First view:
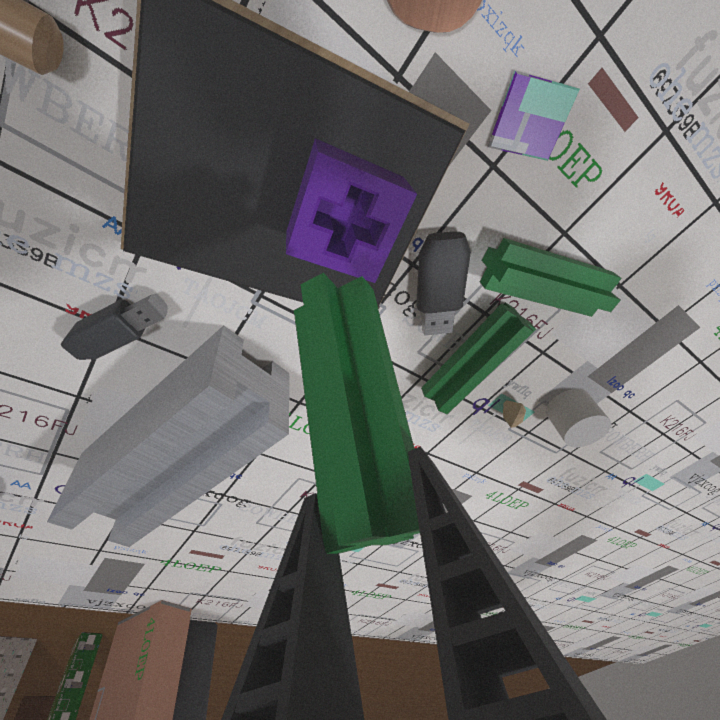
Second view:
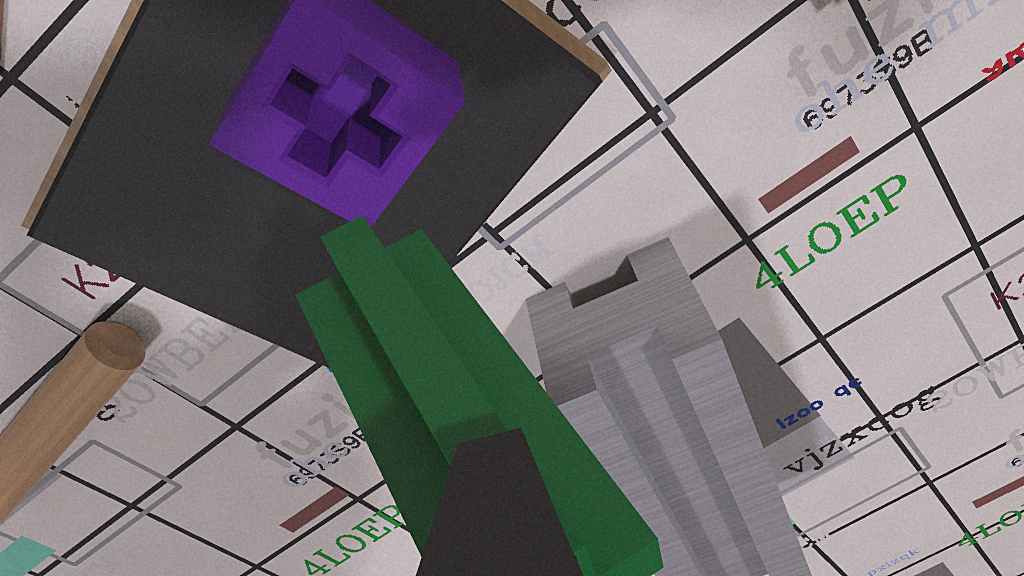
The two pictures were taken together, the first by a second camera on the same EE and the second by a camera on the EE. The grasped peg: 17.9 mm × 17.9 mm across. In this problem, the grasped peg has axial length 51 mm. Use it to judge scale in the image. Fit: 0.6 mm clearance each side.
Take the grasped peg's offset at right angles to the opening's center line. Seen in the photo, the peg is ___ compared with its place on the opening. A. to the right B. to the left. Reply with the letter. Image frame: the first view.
B
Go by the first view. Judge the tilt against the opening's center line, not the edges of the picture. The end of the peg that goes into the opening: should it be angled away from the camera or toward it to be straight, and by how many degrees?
Away from the camera, 20.8°
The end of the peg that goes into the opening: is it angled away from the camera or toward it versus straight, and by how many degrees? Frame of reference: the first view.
Toward the camera, 20.8°
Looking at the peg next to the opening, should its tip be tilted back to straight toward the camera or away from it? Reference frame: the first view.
Its tip should be tilted back away from the camera.
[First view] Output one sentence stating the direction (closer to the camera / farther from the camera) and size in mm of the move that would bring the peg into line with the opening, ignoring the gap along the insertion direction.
Move it 5 mm closer to the camera.
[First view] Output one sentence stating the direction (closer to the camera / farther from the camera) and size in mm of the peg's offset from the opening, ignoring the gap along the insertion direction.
The peg is 5 mm farther from the camera.
